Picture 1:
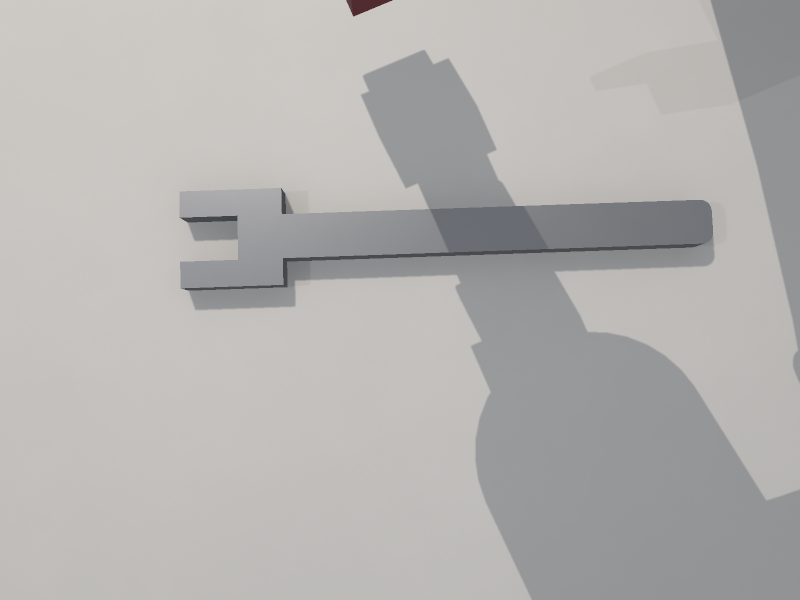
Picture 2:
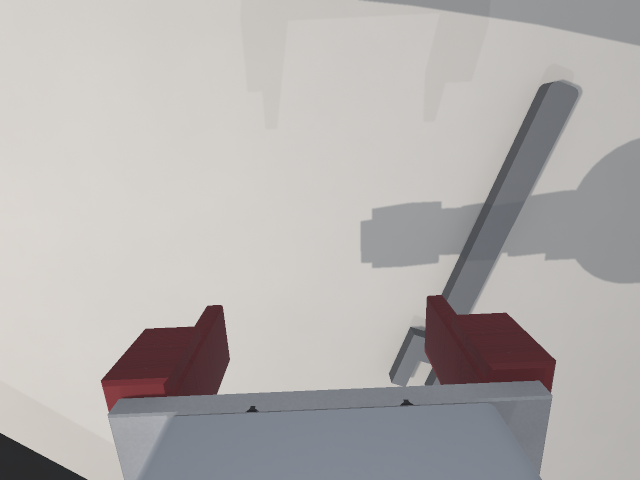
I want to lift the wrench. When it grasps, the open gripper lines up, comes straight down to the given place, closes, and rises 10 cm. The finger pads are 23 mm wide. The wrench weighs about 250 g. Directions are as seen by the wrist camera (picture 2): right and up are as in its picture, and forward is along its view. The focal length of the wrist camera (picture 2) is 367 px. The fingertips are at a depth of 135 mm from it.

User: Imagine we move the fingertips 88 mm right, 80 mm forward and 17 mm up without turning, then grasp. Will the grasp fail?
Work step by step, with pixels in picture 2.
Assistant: Open fingertips: [412, 270] and [537, 264]
Their height above the table: 5 mm
Way in: clear.
The fingers overlap it by 4 mm from their tips.
Width at the pads: 25 mm
Once gripped, the pads press on it head-on.
Weight: about 250 g
Center of mass: [472, 267], 0 mm horizontally from the middle of where it's gripped
The pads can hold that.
Answer: No

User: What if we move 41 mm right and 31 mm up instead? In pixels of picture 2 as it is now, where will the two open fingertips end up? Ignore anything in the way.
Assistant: [338, 247] and [537, 238]

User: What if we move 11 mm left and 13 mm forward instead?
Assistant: [208, 325] and [389, 317]

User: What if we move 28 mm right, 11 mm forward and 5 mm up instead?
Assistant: [303, 312] and [486, 304]

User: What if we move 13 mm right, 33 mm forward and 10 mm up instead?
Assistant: [274, 294] and [433, 286]
